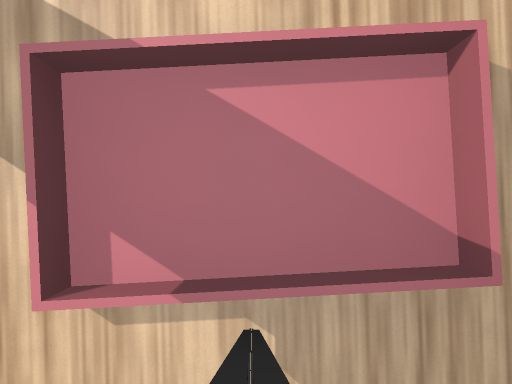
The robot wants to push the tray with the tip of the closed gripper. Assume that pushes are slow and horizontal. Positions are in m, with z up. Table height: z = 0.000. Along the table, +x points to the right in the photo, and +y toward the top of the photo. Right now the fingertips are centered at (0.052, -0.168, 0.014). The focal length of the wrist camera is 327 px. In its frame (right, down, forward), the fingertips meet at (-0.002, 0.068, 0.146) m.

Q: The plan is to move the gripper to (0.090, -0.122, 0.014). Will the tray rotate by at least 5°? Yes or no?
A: Yes

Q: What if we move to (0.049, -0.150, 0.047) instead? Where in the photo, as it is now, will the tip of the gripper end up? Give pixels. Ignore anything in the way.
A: (239, 335)
